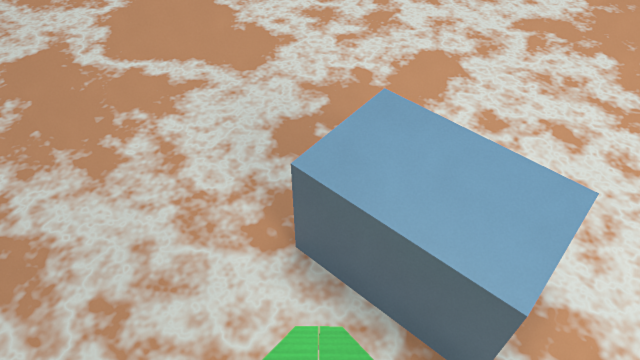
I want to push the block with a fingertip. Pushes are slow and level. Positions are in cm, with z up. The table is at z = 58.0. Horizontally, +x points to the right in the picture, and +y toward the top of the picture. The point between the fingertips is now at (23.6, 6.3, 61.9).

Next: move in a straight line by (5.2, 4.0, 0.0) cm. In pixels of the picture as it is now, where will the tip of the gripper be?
(488, 224)

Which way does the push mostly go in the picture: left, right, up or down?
right

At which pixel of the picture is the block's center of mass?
(426, 223)

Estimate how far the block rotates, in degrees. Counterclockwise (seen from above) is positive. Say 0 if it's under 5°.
34
